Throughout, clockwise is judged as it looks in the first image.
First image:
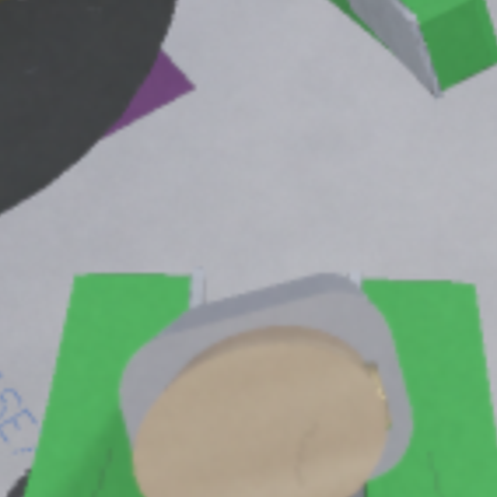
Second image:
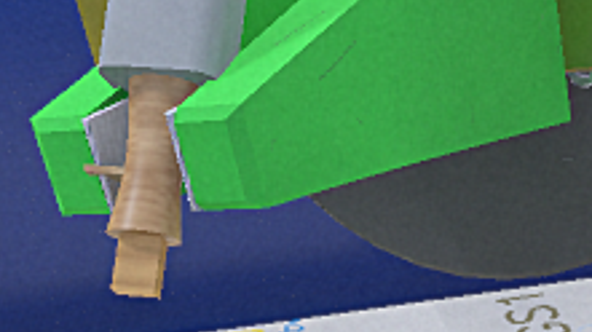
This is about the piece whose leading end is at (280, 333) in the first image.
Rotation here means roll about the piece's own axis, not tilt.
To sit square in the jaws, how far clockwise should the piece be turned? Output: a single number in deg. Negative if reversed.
+16

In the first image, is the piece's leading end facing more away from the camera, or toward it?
away
